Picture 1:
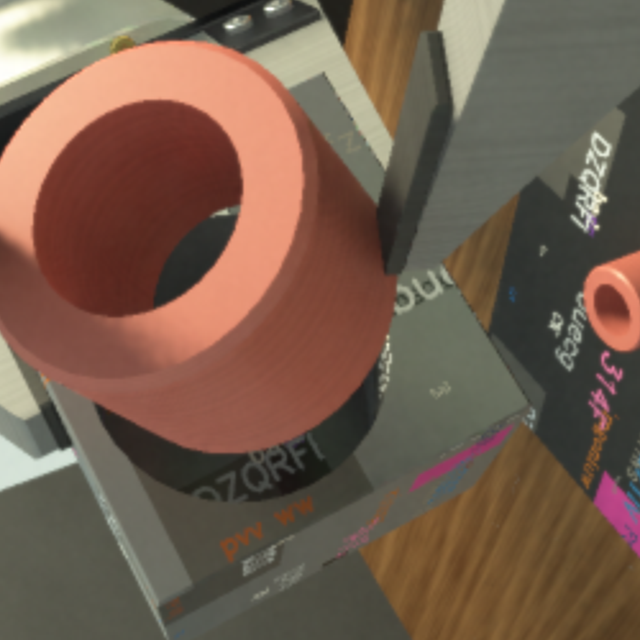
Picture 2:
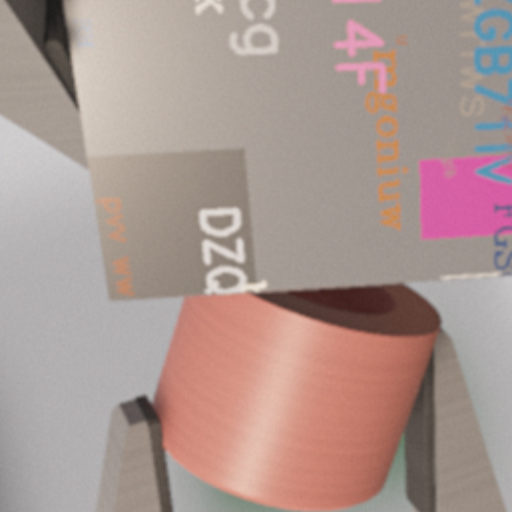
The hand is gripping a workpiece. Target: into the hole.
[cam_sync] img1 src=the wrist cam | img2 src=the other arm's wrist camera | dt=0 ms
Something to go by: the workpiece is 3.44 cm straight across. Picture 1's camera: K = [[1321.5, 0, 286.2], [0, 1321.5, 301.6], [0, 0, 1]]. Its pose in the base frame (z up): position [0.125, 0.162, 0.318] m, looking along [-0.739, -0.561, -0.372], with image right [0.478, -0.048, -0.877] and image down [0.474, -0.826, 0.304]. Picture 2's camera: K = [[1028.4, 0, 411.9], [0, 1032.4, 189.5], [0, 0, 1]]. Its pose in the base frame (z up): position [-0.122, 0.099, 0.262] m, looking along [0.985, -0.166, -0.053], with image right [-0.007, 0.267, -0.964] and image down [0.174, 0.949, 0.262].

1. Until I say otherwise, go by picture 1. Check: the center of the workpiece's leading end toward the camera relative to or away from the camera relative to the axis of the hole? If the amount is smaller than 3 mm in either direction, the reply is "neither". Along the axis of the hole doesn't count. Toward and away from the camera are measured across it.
neither

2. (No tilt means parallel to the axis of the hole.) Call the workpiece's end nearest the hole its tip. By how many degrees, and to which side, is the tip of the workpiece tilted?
23° to the right

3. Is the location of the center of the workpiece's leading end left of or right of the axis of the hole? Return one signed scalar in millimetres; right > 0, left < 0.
0.2
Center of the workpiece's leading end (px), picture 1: (242, 295)
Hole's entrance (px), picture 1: (238, 352)
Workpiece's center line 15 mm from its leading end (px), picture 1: (182, 245)
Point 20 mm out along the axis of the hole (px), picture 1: (240, 287)
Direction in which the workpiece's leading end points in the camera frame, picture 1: [0.36, 0.32, 0.88]
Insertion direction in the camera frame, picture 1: [-0.04, 0.36, 0.93]
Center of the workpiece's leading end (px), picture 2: (322, 281)
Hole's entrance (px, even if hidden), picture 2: (308, 190)
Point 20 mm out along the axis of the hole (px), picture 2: (316, 322)
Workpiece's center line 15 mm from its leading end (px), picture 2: (289, 381)
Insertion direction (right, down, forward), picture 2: [-0.02, -0.92, -0.38]
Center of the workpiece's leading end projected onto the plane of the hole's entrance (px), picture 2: (317, 195)
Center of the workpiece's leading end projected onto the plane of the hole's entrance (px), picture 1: (241, 335)

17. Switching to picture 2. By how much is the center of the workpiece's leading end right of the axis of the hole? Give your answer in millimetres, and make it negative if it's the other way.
1.2

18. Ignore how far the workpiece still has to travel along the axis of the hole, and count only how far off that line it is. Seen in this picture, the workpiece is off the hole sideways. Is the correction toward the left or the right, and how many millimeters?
Toward the left, 1.2 mm
